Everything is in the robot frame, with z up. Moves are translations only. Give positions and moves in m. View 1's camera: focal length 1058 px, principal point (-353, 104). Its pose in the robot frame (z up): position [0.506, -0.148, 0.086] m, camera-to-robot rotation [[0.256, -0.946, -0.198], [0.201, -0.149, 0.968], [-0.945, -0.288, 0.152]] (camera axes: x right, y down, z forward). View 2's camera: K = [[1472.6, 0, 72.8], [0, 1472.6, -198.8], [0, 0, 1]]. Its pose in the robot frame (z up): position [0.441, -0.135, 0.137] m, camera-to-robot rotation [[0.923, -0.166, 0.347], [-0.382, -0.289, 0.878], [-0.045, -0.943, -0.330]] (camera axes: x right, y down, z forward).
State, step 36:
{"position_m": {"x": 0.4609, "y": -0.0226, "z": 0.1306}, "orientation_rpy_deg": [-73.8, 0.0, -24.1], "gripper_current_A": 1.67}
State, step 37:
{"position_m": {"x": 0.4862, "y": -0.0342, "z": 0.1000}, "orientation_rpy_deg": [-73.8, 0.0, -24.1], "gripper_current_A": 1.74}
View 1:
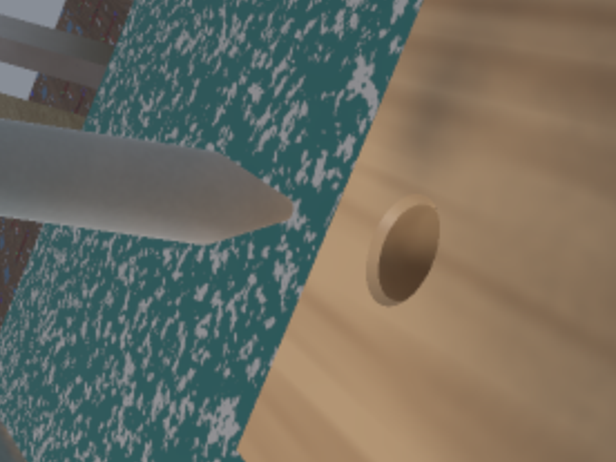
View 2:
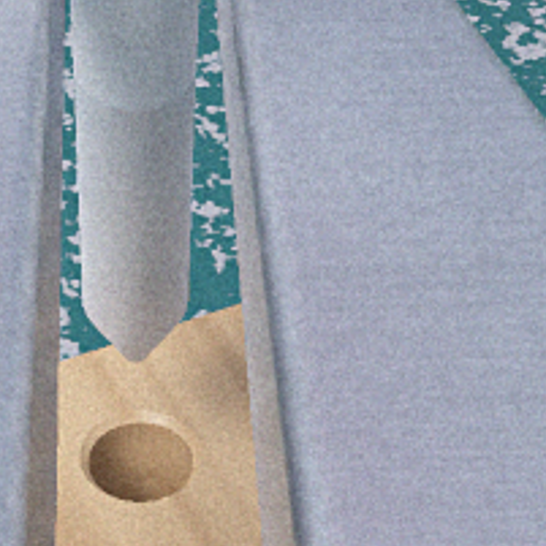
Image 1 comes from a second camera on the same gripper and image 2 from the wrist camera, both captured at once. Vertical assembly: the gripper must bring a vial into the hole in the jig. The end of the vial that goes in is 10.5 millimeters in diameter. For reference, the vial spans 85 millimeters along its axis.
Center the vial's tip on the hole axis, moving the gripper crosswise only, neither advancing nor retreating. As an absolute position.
{"x": 0.4857, "y": -0.0357, "z": 0.1000}

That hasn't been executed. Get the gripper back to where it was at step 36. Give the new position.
{"x": 0.4609, "y": -0.0226, "z": 0.1306}
